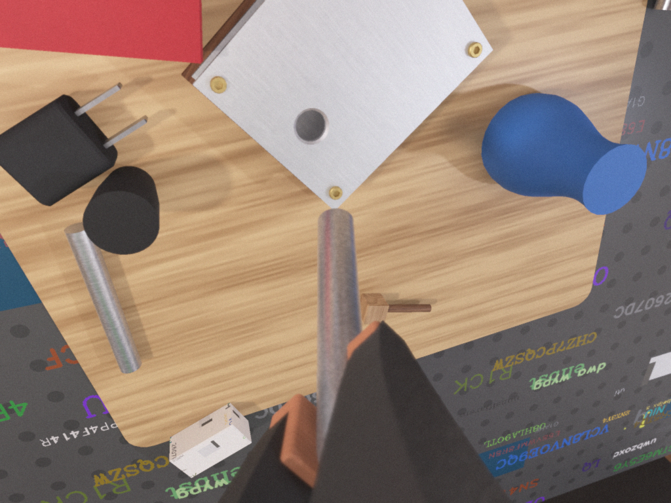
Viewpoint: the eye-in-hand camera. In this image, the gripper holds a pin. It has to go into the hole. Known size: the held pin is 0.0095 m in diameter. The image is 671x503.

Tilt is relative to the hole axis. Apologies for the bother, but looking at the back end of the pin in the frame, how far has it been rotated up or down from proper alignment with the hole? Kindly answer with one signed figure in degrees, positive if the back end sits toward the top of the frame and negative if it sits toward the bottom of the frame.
-15°

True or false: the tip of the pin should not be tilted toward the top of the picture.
True

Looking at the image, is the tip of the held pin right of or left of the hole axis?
Left

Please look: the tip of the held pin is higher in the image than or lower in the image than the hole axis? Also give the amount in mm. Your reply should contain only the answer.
11 mm lower

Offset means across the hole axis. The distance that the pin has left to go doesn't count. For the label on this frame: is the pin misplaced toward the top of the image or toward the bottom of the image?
Bottom
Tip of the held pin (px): (335, 222)
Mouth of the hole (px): (311, 126)
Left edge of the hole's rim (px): (296, 127)
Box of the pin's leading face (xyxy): [317, 208, 353, 235]
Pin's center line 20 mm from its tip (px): (337, 279)
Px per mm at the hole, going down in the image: 2.9
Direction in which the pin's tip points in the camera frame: [-0.02, -0.71, 0.71]
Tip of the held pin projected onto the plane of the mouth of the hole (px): (293, 159)
